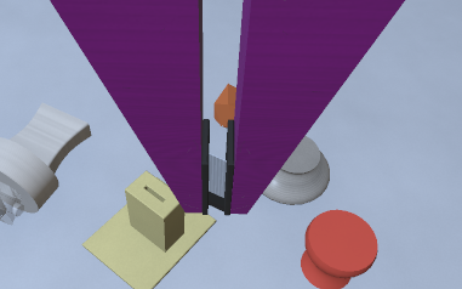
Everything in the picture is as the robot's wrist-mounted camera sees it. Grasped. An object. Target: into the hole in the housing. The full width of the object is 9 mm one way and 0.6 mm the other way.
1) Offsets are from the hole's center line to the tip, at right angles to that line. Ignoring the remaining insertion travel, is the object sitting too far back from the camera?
No.
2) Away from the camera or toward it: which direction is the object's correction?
Away from the camera.
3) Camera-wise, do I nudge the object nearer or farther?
farther
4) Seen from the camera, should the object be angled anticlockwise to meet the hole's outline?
No
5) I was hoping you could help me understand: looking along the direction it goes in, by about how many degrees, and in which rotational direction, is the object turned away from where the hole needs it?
11° counterclockwise
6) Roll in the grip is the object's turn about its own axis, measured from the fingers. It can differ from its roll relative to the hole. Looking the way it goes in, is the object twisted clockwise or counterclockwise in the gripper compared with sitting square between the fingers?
It's twisted clockwise in the gripper.
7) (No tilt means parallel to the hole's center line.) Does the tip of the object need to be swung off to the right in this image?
No.
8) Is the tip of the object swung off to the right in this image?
Yes.
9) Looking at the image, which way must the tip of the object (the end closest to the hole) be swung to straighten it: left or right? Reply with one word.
left
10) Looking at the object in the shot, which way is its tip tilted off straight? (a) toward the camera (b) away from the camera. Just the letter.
b
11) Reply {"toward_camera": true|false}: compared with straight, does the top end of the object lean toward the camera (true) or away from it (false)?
{"toward_camera": true}
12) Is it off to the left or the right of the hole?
right
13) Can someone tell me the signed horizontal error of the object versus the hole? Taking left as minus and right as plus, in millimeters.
+24.3 mm
